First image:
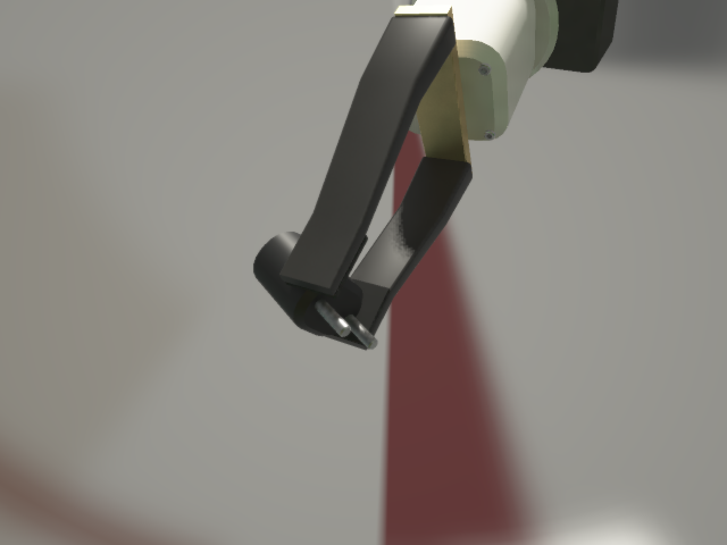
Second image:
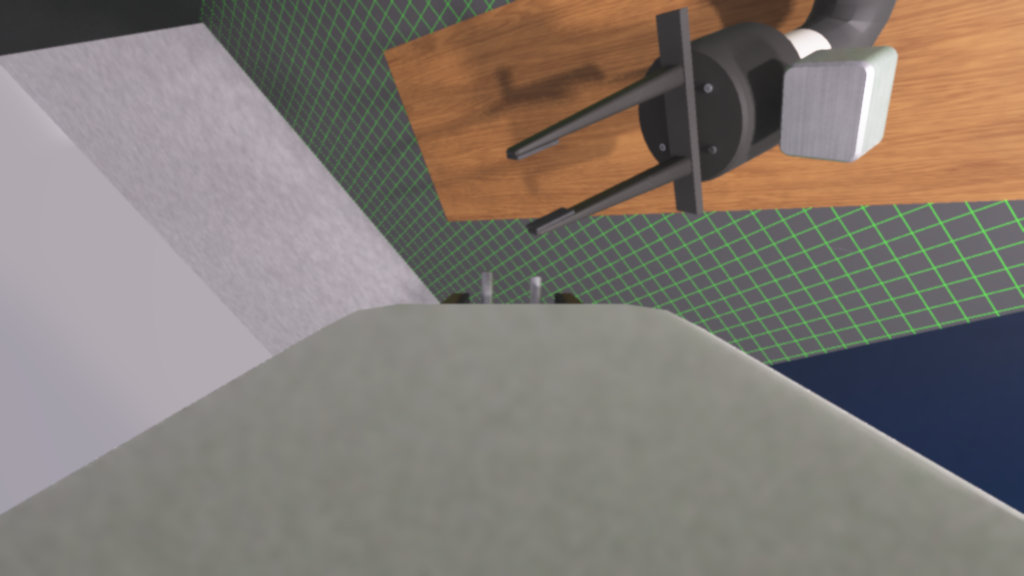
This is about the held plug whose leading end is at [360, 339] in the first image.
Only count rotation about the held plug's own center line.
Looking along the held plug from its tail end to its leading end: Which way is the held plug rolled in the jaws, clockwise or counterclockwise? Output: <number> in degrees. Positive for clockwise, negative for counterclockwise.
17
